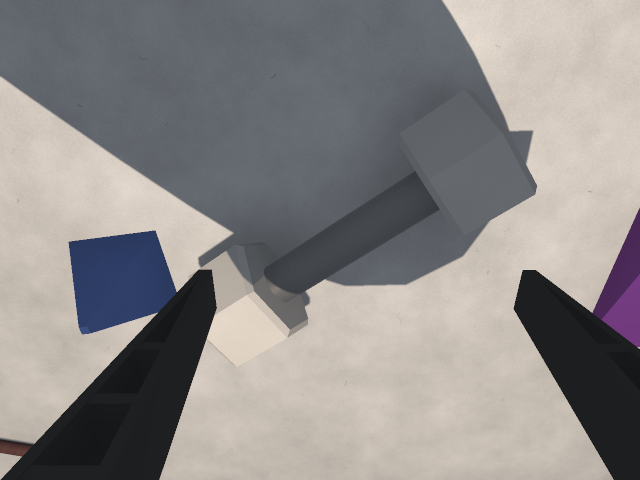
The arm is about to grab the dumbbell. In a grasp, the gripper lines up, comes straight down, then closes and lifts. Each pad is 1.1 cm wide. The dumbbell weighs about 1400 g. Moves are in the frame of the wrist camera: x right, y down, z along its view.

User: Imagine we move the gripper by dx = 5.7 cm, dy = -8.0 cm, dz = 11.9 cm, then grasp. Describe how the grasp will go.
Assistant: It slips out as the fingers close.

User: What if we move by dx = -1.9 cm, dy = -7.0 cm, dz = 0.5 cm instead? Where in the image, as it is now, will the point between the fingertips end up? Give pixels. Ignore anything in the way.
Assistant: (286, 8)

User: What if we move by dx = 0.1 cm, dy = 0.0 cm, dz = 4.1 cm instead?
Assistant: (354, 275)
